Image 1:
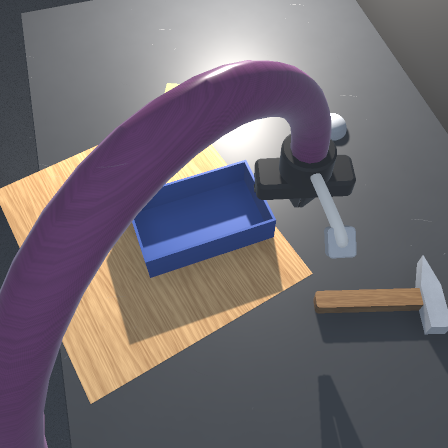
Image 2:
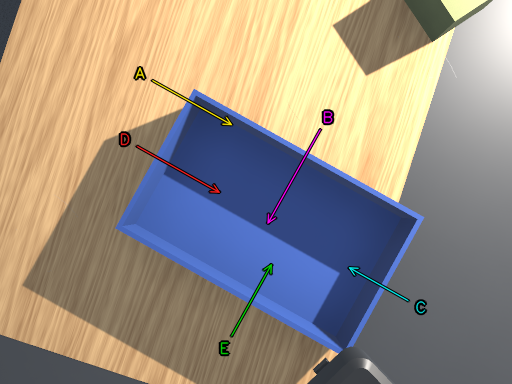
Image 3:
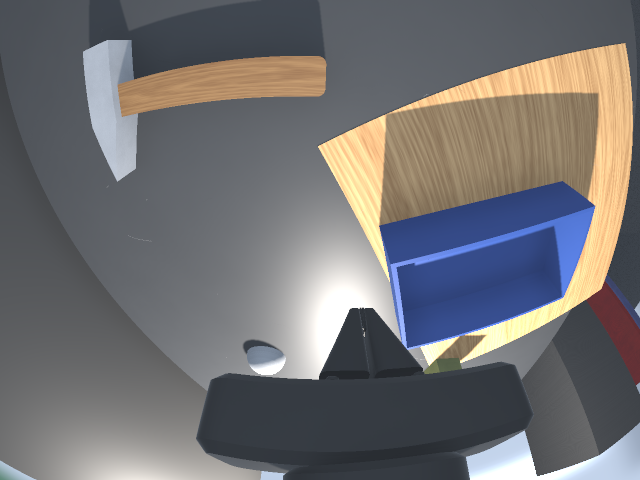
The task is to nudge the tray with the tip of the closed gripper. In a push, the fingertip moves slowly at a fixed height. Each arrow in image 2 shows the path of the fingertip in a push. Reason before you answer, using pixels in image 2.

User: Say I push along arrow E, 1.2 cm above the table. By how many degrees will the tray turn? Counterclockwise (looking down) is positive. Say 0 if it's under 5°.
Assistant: Center of mass: [268, 221]
Path: [231, 335] to [271, 264]
Looking along the push, its line passes 2.0 cm right of the center of mass.
Pushing on the right turns it counterclockwise.
Answer: 6
